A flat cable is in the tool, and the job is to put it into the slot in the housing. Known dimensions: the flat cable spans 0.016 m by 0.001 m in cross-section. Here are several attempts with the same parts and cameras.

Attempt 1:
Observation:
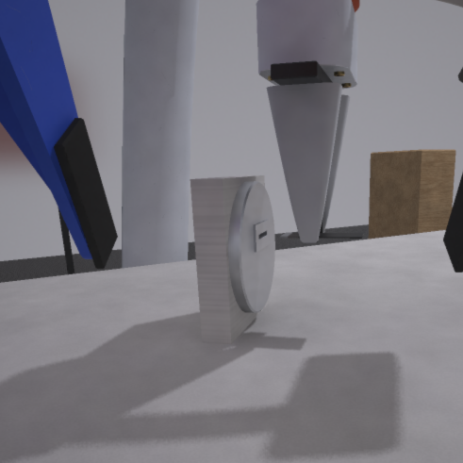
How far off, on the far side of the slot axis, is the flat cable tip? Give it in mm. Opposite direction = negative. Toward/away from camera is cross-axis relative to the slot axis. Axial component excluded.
0
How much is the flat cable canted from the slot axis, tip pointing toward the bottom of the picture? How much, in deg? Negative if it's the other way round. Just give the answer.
0
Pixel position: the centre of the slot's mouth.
[263, 235]
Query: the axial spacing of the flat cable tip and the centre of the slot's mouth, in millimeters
11 mm

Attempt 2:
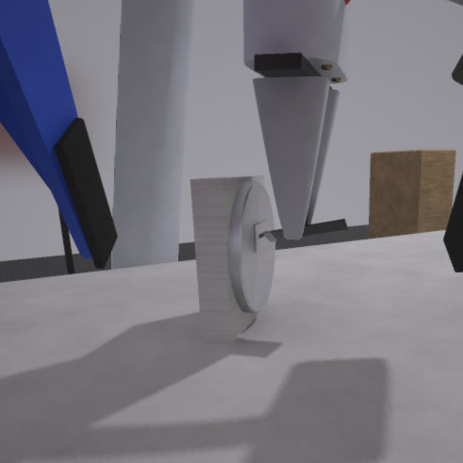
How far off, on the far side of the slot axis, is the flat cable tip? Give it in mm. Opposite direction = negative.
-7
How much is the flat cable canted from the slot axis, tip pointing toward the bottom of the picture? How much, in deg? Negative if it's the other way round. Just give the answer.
9
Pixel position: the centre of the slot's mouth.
[263, 235]
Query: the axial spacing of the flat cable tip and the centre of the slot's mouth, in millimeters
4 mm

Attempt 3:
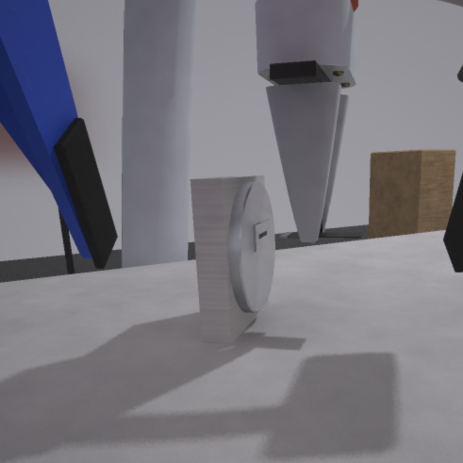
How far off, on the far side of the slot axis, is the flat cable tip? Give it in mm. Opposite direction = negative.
0
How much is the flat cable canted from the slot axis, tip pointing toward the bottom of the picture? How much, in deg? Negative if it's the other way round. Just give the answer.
0
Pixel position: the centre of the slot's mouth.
[263, 235]
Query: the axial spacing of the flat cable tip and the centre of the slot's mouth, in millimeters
11 mm

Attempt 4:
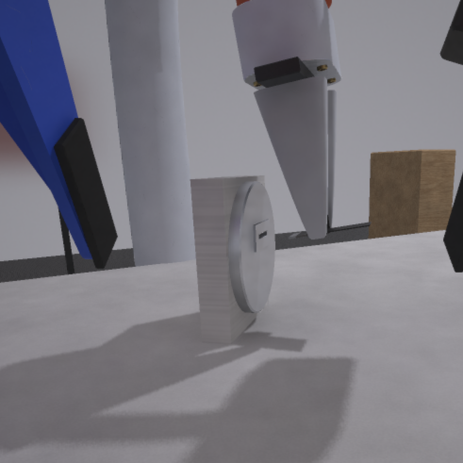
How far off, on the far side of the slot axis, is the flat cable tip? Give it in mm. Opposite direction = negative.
2
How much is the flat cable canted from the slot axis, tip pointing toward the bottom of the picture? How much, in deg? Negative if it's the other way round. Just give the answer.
9
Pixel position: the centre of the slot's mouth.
[263, 235]
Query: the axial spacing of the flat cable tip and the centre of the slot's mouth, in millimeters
15 mm

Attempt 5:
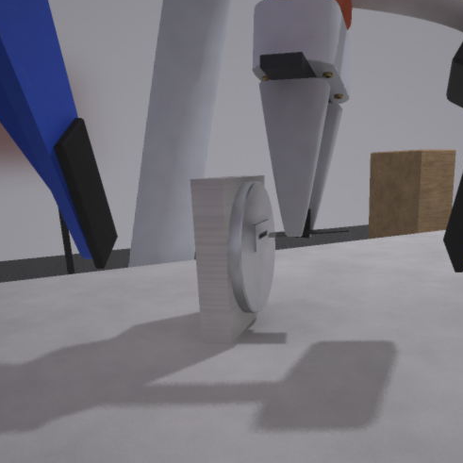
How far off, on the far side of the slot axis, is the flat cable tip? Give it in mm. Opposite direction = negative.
0
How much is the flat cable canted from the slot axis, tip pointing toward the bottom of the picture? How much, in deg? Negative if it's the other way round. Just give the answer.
4
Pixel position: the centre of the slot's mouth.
[263, 235]
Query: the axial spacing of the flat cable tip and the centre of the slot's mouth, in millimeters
3 mm
